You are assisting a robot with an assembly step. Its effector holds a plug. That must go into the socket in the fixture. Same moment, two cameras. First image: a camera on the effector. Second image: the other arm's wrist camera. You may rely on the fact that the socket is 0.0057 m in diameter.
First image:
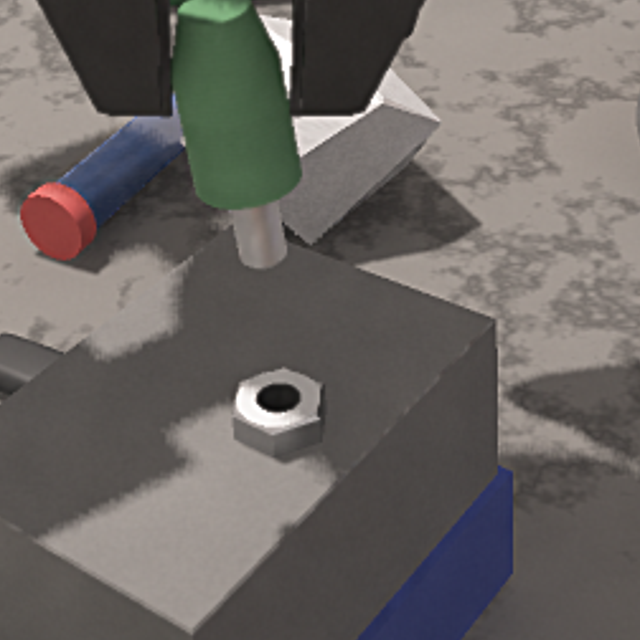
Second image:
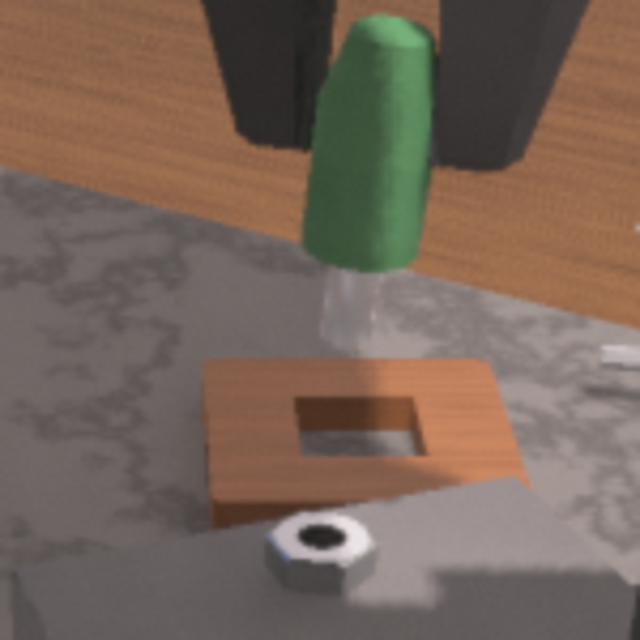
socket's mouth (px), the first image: (278, 398)
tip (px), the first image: (264, 259)
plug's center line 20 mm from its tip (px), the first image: (234, 110)
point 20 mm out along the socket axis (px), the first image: (266, 266)
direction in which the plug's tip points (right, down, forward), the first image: [0.18, 0.87, 0.46]
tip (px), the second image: (344, 342)
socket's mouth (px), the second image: (322, 537)
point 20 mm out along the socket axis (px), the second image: (333, 372)
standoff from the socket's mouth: 22.5 mm
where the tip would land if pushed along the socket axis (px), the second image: (331, 528)
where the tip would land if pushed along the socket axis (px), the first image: (278, 409)

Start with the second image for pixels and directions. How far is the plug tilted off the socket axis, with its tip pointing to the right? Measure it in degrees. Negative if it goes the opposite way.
-4.3

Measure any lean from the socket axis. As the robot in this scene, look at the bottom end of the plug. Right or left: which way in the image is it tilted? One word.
left

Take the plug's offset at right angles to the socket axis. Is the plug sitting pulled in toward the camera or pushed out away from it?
Pushed out away from the camera, 1.9 mm.

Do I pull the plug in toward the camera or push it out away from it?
Pull it in toward the camera, 1.9 mm.

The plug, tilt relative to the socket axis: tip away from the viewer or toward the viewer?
away

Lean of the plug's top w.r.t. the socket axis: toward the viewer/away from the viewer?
toward
